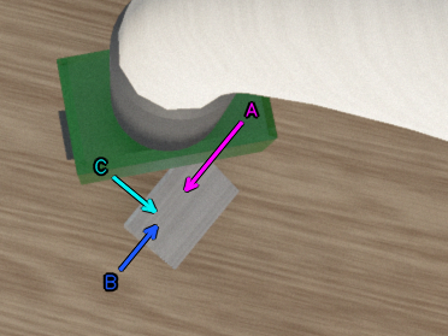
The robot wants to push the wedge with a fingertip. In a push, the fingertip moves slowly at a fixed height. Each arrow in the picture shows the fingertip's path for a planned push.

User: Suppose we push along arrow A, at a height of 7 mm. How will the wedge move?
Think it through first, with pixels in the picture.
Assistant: The push goes from [241, 122] to [186, 189].
In the picture, it goes mostly down.
The center of mass is at [175, 202].
The push's line passes through the center of mass.
Pushing down, through the center of mass, slides it with almost no turn.
Answer: It slides along with almost no turn.
